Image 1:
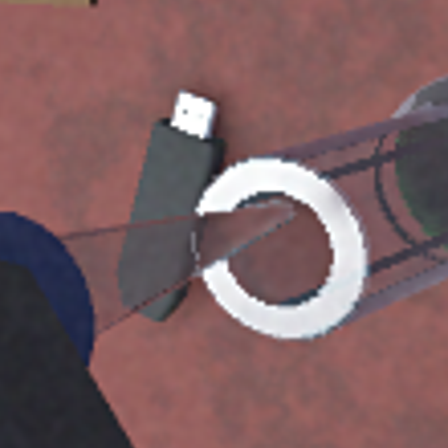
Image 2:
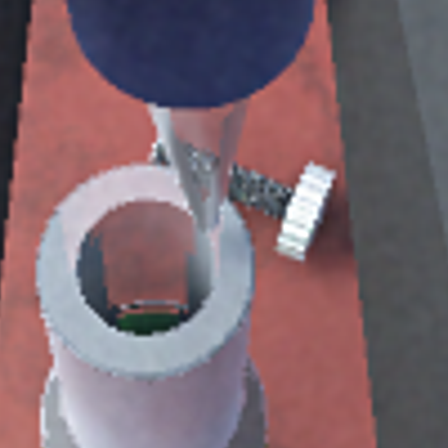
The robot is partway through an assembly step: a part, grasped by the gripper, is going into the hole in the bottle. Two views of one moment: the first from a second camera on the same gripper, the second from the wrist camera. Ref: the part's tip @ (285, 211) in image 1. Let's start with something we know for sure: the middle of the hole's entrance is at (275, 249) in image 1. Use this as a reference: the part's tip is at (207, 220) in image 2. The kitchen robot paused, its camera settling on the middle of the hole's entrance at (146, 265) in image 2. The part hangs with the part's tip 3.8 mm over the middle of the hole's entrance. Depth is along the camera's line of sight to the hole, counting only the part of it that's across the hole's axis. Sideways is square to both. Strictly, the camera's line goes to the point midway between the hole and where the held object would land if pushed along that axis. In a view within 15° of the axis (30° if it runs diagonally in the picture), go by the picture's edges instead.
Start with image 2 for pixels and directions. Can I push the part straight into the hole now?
Not yet. Swing the part's rear end 2 degrees right, pivoting on its tip. Shift the part 5.0 mm left and 2.5 mm closer to the camera. Then guide it straight in.
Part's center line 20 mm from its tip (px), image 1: (161, 255)
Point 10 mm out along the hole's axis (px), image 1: (221, 268)
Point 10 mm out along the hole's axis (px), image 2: (143, 223)
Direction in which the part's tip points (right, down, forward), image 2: [0.04, 0.53, 0.85]
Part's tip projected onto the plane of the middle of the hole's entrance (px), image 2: (206, 236)
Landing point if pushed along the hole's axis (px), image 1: (304, 204)
